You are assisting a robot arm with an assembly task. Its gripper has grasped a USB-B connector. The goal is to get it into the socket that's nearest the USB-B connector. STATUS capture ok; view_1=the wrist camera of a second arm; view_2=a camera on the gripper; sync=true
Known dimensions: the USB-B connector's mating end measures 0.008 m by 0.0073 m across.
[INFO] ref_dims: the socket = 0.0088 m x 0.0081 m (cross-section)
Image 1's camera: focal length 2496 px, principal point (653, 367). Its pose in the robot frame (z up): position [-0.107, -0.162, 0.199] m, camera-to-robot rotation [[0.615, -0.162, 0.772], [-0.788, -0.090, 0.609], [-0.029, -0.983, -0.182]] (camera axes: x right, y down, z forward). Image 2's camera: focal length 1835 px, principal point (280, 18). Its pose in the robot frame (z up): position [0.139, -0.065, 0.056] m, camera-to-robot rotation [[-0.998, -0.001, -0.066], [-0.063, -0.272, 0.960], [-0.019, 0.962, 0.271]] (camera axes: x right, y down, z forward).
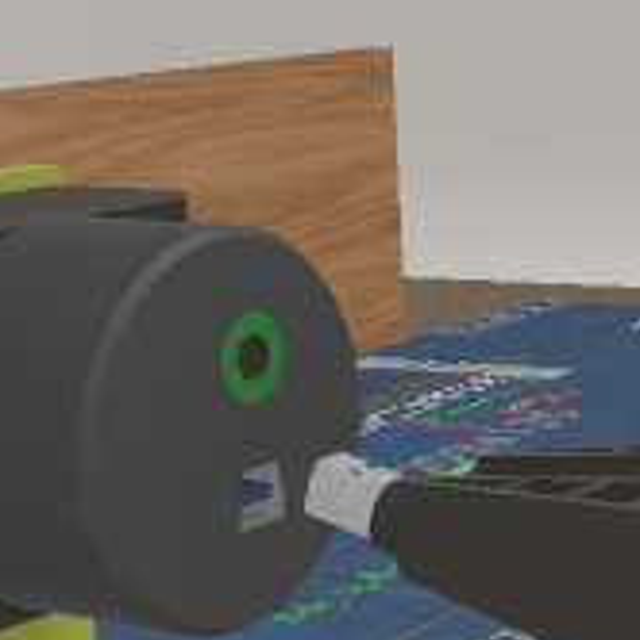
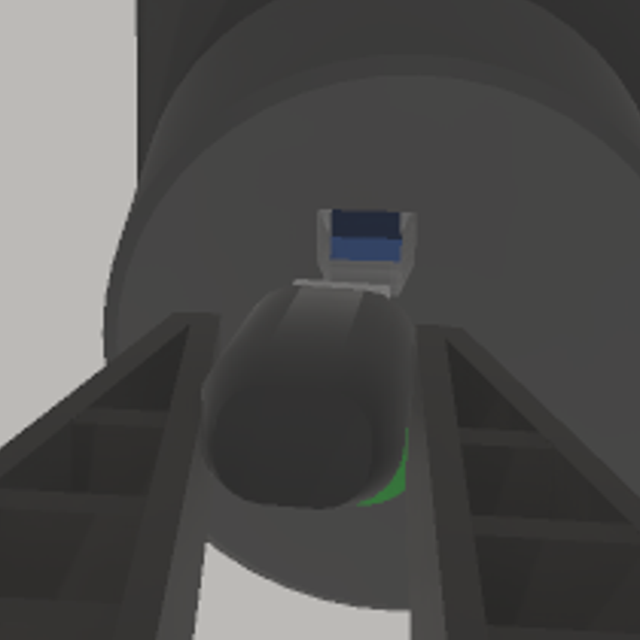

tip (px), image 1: (324, 480)
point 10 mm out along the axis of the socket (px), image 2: (366, 299)
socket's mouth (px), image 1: (261, 495)
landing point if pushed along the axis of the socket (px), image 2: (341, 279)
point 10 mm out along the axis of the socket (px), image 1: (318, 502)
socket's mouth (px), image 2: (365, 252)
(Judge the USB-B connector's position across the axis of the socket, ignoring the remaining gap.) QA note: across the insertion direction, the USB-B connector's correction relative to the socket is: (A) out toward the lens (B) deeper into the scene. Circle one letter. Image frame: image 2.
A
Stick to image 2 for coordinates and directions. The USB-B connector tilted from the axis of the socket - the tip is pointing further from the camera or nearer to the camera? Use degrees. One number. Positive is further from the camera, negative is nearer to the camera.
15
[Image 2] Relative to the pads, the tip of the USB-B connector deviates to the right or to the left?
right
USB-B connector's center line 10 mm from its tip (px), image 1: (384, 504)
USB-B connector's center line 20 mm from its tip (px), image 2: (321, 372)
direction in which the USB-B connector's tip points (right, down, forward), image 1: [-0.86, -0.31, 0.40]
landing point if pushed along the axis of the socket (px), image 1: (270, 473)
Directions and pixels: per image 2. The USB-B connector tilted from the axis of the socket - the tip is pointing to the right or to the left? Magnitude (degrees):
4 deg right
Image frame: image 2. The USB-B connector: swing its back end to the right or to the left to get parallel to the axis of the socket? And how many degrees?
4 deg right
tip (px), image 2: (340, 324)
